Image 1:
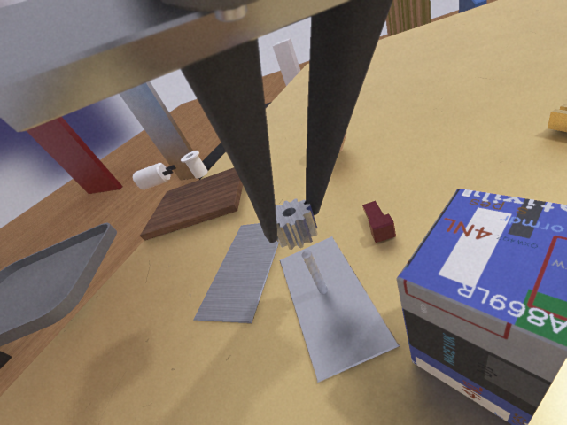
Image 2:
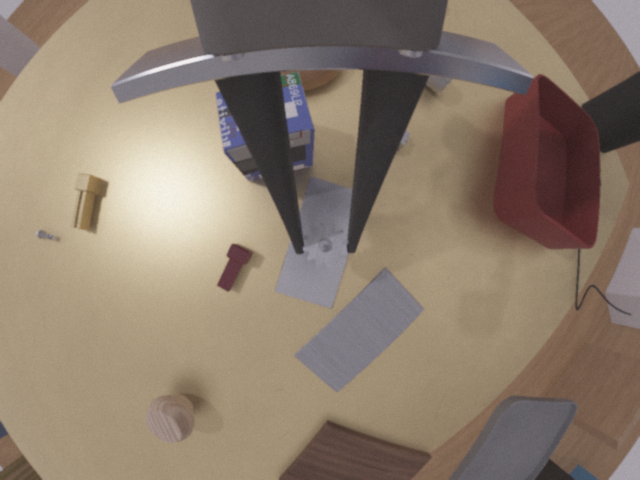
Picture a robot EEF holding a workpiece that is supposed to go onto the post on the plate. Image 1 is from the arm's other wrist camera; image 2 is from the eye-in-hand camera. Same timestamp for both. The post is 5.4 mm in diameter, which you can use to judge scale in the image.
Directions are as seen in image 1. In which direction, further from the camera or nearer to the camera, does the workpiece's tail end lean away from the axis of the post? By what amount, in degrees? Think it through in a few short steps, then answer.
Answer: If it were straight, the workpiece would be seen about 50° from end-on
It's seen about 51° from end-on
Its tail end leans 51 - 50 = 1° further from the camera, so its leading end points nearer to the camera
=> 1° further
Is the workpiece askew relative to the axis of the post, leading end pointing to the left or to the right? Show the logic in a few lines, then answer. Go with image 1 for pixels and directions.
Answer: Leading end at x=297, y=234
10 mm back along its center line: x=291, y=218
If it were straight, that would be at x=290, y=219
The difference has a component of 1.3 px to the right
At about 2.14 px/mm, that's 1.3 / 2.14 = 0.6 mm
Its tail end leans asin(0.6 / 10) = 3° that way, so its leading end points to the left
=> left
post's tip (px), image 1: x=306, y=254
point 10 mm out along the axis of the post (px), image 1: x=300, y=241
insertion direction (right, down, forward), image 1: [0.35, 0.74, 0.58]
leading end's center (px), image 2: x=325, y=245
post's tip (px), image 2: x=323, y=245
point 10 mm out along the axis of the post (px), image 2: x=325, y=245
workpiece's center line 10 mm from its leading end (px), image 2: x=325, y=245
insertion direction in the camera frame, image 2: [-0.04, 0.03, 1.00]
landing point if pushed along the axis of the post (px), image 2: x=323, y=245
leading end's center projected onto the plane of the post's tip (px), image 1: x=306, y=254
